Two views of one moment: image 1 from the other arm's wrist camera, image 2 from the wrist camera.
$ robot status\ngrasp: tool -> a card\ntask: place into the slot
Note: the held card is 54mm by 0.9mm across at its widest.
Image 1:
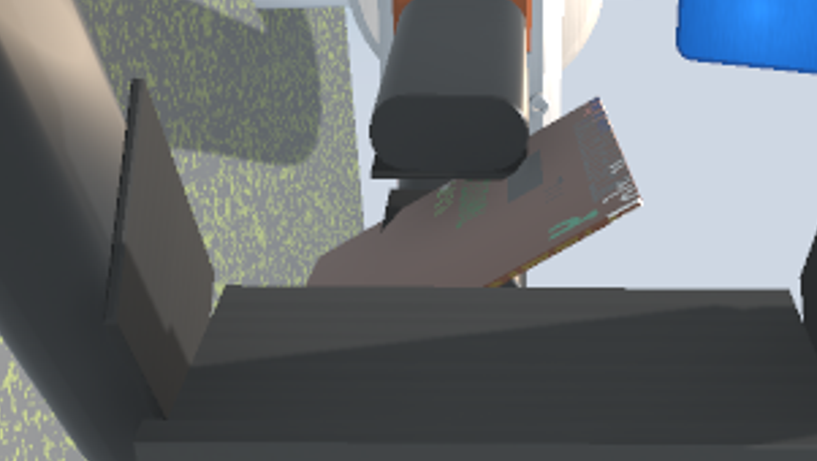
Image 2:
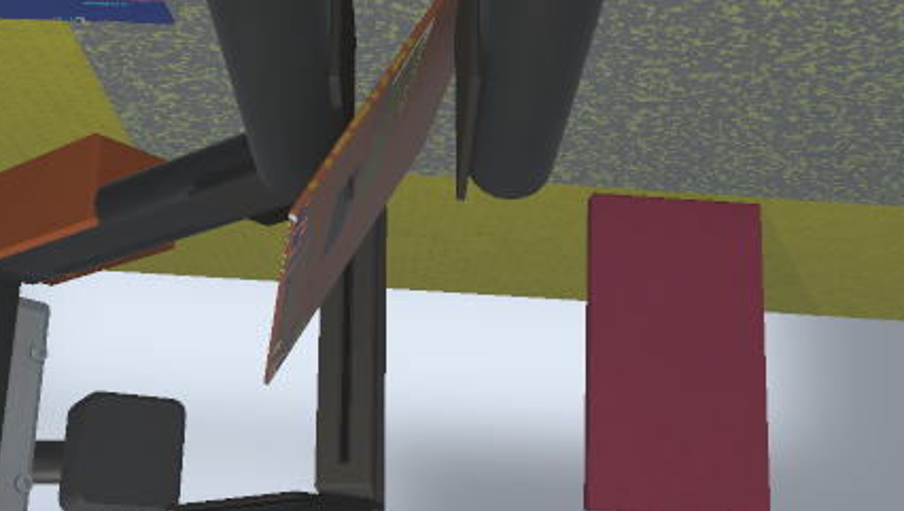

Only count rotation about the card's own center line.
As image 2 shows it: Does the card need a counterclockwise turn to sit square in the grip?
Yes
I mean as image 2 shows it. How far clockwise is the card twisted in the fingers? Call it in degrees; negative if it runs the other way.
30
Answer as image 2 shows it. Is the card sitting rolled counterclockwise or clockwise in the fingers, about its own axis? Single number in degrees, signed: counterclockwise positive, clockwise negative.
-30
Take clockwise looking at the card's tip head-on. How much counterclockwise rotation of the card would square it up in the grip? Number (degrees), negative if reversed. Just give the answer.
-30
